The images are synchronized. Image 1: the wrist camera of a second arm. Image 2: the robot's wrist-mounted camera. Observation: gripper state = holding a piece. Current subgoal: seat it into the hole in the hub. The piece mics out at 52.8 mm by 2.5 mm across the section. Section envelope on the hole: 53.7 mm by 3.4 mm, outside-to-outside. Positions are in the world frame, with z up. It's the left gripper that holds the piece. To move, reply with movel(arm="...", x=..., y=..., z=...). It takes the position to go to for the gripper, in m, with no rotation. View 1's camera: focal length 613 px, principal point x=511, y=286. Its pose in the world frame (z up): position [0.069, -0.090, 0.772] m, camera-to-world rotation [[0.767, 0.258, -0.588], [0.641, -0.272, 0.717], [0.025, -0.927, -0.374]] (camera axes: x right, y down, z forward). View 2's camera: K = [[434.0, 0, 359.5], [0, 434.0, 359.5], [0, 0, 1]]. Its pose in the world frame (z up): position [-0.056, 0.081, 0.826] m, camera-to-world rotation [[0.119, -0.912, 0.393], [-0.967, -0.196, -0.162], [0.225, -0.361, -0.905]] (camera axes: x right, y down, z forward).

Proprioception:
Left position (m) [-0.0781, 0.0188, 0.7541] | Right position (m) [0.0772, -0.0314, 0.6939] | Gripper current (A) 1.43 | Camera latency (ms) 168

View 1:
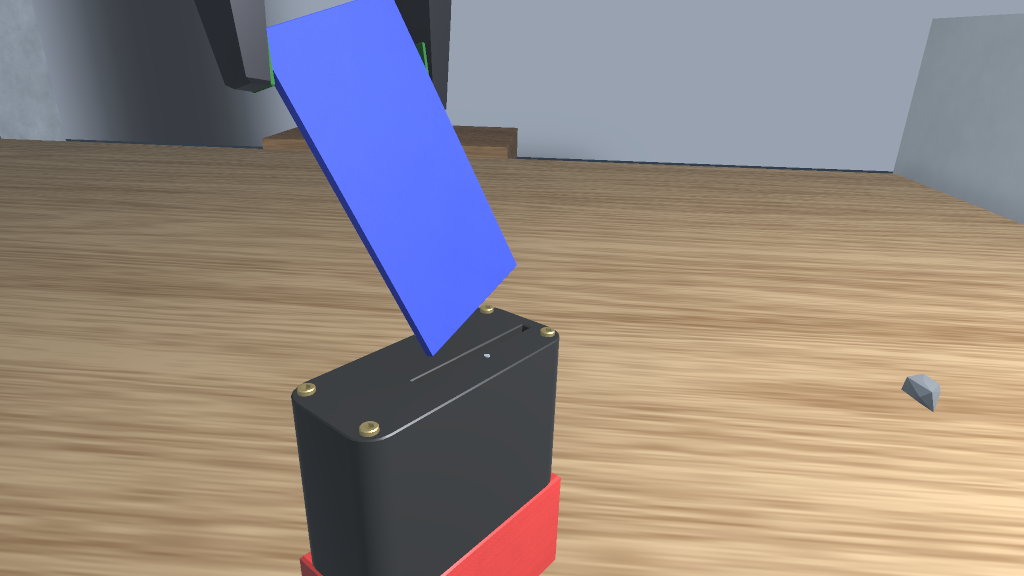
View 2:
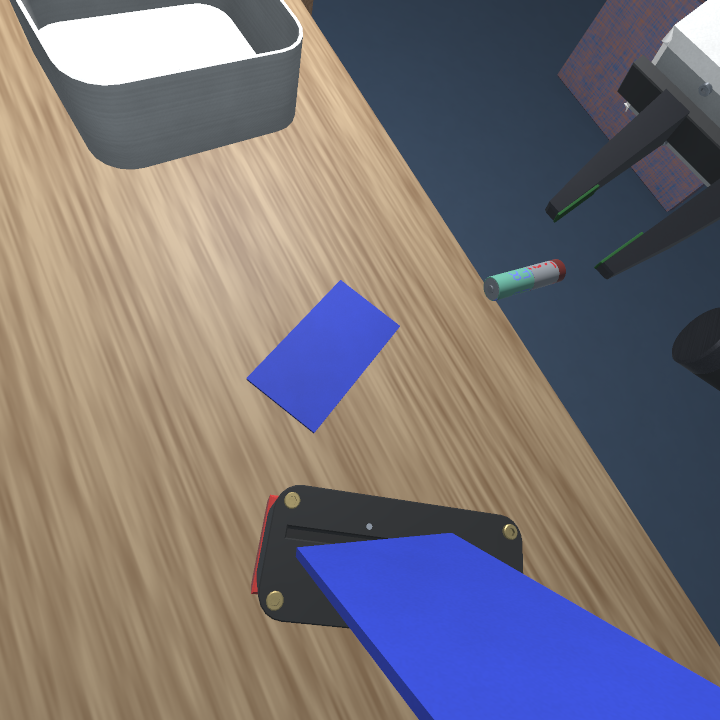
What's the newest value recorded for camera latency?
168 ms

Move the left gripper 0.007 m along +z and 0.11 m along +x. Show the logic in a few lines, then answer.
Now at [-0.0781, 0.0188, 0.7541]
Move by [0.1100, 0.0000, 0.0070]
x: -0.0781 + 0.1100 = 0.0319
y: 0.0188 + 0.0000 = 0.0188
z: 0.7541 + 0.0070 = 0.7611
=> movel(arm="left", x=0.0319, y=0.0188, z=0.7611)

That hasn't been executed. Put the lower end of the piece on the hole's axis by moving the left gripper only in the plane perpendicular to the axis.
movel(arm="left", x=-0.0781, y=0.0188, z=0.7541)
